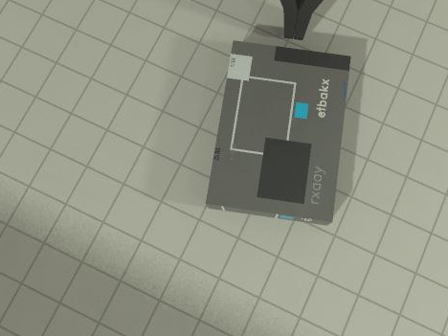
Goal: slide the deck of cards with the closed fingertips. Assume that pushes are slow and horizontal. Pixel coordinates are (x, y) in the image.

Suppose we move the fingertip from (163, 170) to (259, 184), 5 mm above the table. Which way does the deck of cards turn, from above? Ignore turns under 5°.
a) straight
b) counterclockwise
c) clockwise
b
